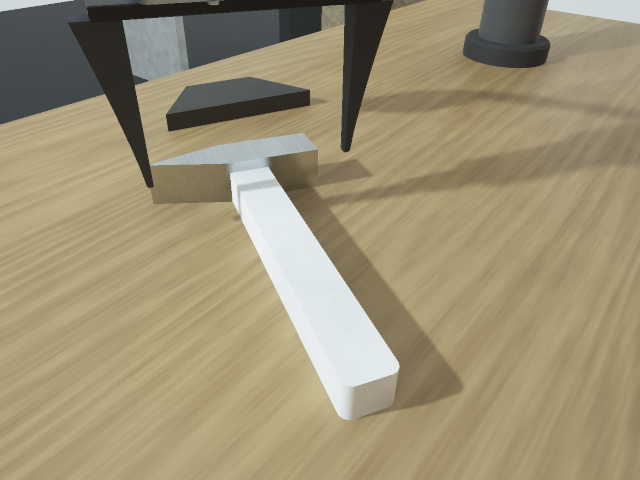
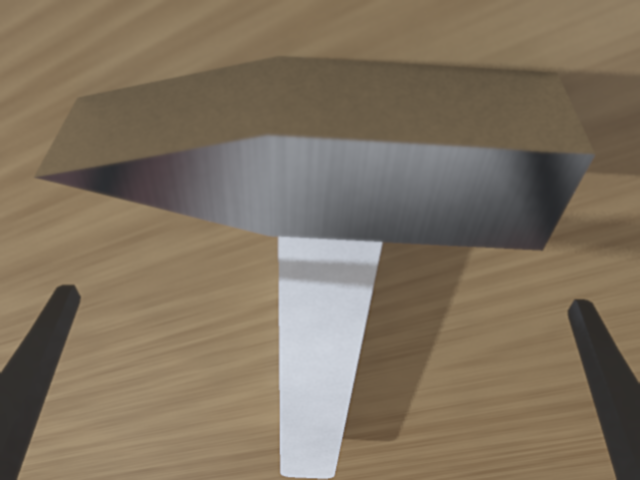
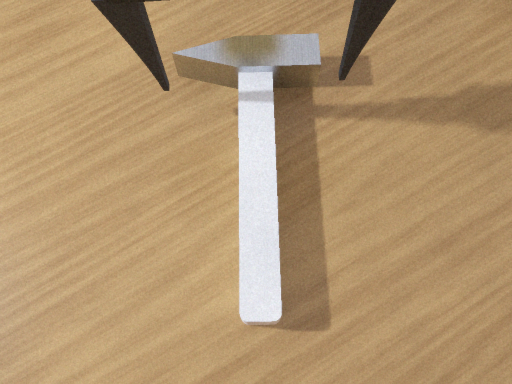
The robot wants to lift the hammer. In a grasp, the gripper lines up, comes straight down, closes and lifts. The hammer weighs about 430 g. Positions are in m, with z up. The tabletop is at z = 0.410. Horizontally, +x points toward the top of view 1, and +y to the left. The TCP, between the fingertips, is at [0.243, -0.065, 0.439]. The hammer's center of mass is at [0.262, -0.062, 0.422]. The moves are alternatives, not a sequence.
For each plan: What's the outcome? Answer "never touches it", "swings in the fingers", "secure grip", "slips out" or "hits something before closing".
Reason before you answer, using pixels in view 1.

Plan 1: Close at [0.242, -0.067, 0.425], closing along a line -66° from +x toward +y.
Open fingertips: [160, 208] and [344, 172]
Their height above the table: 0.015 m
Way in: clear.
The fingers overlap it by 0.004 m from their tips.
Width at the pads: 0.022 m
Once gripped, the pads press on it head-on.
Weight: about 430 g
Center of mass: [253, 176], 0.021 m horizontally from the middle of where it's gripped
The pads can hold that.
Answer: secure grip

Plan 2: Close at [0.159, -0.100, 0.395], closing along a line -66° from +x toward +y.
Open fingertips: [199, 373] and [413, 306]
Their height above the table: -0.015 m
Way in: a finger hits the table at [420, 288].
Answer: hits something before closing

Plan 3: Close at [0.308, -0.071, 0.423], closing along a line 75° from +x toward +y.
Open fingertips: [201, 132] and [353, 154]
Their height above the table: 0.013 m
Way in: clear.
Between the pads: nothing. They close 0.003 m to the side of it.
Answer: never touches it
